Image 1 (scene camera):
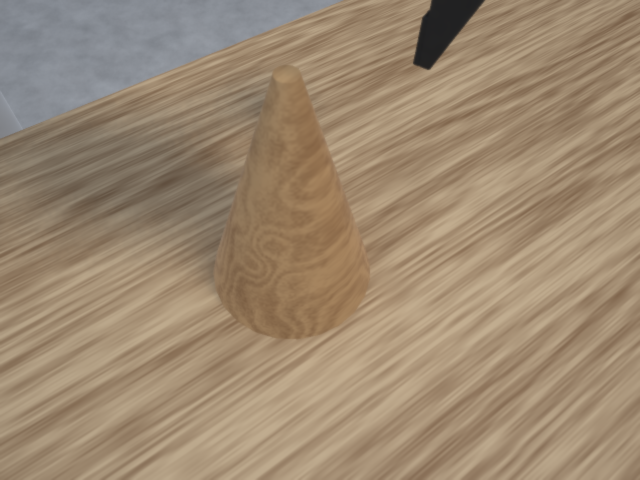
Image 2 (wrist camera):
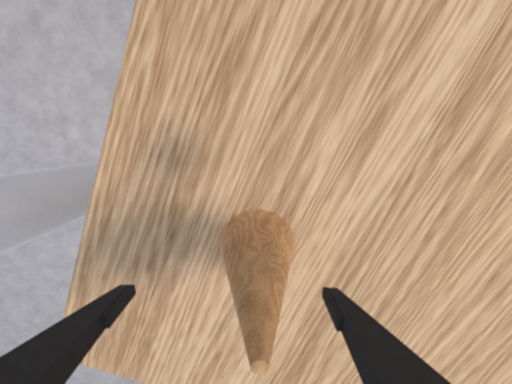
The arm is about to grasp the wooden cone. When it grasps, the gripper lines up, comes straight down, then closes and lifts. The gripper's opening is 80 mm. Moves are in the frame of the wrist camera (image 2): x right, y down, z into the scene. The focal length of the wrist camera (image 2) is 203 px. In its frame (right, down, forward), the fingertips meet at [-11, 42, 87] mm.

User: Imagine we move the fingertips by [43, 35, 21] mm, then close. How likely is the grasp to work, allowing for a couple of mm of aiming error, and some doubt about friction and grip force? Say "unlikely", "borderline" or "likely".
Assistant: borderline

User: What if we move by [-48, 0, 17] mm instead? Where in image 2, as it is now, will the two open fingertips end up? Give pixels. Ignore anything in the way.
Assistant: [62, 272] and [218, 274]

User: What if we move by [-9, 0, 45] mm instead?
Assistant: [163, 255] and [286, 257]

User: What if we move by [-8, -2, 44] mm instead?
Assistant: [163, 253] and [287, 255]

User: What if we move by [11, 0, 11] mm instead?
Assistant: [170, 278] and [336, 280]

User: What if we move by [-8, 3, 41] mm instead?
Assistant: [161, 262] and [287, 264]

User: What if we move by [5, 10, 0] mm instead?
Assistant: [148, 312] and [334, 315]

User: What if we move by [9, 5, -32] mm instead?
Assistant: [98, 364] and [394, 368]

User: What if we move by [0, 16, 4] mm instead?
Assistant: [141, 320] and [319, 322]
